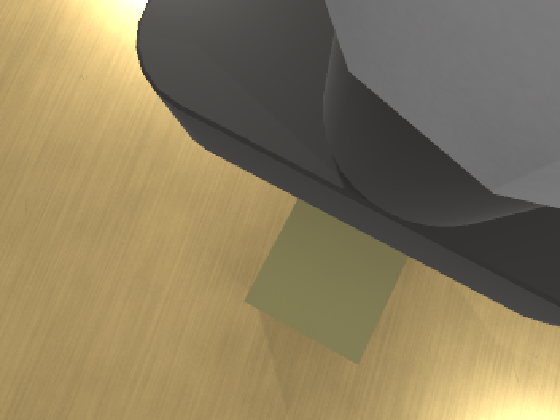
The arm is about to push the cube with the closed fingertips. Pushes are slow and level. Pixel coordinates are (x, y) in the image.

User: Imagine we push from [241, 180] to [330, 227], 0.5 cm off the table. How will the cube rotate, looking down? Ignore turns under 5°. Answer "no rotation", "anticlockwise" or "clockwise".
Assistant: clockwise
